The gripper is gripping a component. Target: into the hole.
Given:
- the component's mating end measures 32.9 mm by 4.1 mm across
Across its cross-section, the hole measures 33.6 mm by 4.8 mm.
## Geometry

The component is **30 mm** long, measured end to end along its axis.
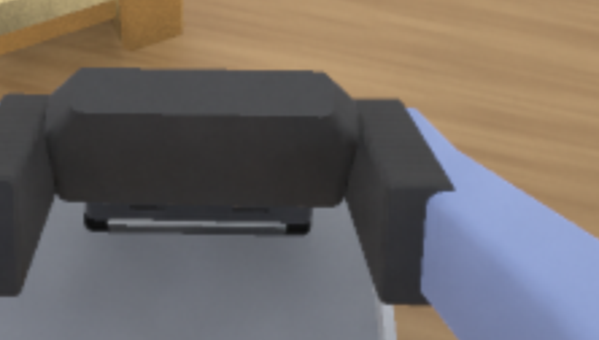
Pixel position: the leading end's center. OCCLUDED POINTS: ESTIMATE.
(198, 209)
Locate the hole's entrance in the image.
(196, 219)
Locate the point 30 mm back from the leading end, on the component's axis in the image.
(201, 93)
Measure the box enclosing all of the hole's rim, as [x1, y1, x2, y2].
[84, 203, 311, 236]
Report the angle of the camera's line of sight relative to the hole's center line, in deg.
27 deg
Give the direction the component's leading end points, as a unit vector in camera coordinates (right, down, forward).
[0.02, 0.60, 0.80]
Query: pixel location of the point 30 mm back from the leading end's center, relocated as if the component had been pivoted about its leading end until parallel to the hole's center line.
(199, 93)
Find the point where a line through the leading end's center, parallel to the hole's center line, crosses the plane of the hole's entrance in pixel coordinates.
(198, 219)
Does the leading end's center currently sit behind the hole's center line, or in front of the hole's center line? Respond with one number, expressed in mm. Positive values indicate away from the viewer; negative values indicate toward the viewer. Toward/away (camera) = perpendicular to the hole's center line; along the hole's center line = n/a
0.1
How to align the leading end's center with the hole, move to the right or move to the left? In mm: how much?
left, 0.3 mm
